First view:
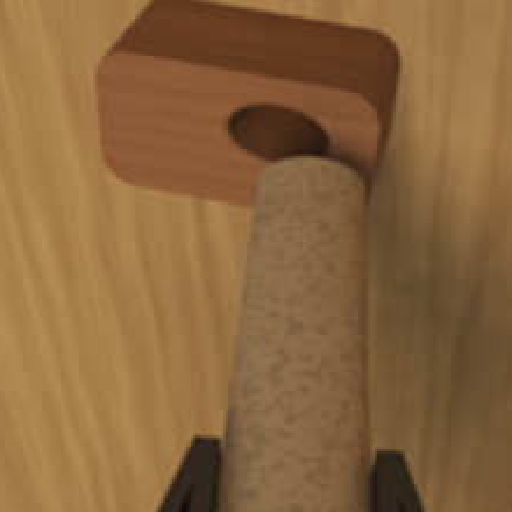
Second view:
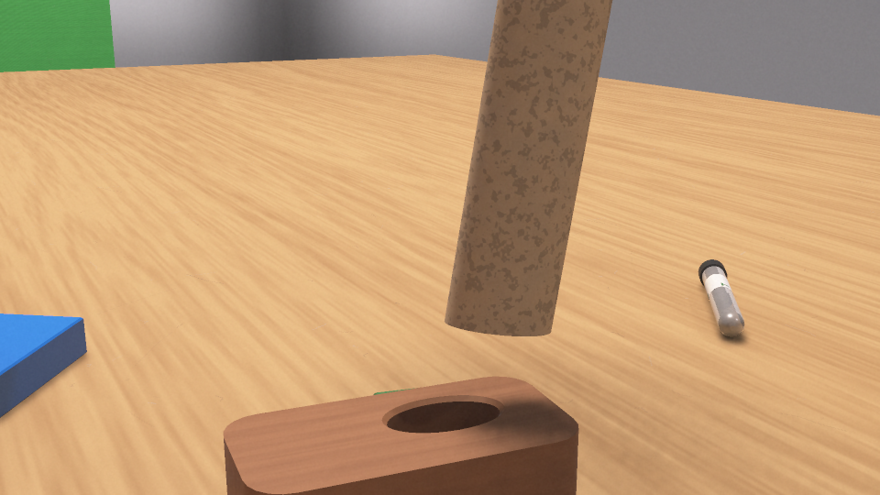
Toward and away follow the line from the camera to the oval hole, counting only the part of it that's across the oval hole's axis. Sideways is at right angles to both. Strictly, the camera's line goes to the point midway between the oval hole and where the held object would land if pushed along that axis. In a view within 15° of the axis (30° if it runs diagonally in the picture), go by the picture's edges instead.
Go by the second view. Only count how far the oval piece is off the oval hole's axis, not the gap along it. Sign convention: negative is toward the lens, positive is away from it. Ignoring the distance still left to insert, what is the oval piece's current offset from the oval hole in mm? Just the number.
4.8

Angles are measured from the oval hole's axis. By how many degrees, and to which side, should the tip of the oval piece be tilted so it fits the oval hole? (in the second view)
9° to the right

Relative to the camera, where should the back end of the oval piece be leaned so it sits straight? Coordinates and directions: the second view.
Toward the camera

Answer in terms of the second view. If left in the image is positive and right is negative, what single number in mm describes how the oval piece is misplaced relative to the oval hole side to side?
-11.2 mm

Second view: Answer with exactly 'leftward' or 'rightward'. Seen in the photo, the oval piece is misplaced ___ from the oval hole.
rightward
